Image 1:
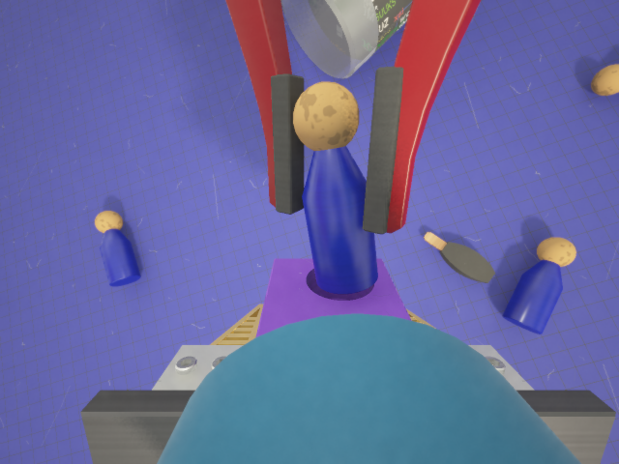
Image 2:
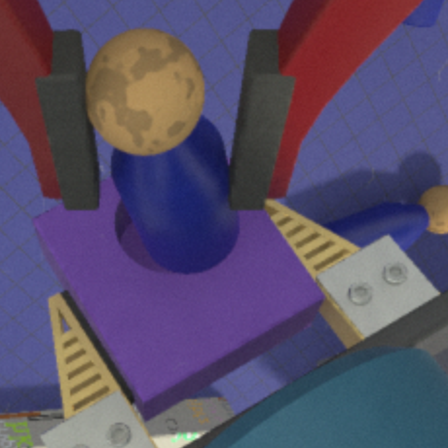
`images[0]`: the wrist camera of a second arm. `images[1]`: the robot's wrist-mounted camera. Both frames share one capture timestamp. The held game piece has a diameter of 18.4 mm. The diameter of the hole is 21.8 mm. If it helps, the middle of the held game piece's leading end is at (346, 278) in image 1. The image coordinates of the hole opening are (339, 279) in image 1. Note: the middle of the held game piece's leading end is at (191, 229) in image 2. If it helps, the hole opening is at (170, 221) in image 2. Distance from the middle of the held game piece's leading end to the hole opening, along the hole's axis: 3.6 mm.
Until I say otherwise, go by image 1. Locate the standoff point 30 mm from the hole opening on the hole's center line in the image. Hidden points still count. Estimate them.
(344, 188)
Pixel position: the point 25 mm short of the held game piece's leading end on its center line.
(336, 197)
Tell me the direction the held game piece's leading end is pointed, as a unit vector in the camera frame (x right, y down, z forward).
[0.16, 0.93, 0.32]
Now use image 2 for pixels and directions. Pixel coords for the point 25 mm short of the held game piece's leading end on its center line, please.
(169, 164)
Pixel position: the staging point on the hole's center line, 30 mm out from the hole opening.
(172, 137)
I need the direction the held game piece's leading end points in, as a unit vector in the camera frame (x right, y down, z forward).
[0.20, 0.25, 0.95]
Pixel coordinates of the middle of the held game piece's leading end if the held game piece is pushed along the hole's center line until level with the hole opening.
(190, 237)
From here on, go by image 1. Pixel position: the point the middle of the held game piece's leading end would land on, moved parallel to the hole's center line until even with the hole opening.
(346, 288)
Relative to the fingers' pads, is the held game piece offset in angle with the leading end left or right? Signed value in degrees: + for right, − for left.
10.1
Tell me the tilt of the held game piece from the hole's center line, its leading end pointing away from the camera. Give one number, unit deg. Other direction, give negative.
-3.2
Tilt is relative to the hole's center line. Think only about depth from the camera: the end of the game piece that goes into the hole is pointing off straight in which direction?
Toward the camera
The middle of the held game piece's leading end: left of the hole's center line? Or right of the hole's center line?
right
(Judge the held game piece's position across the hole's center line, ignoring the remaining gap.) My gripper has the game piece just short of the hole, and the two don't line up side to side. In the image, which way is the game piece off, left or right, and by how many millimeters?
Right, 2.2 mm
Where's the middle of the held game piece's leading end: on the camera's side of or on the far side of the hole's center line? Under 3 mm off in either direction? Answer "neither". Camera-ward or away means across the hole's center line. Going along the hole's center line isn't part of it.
camera's side
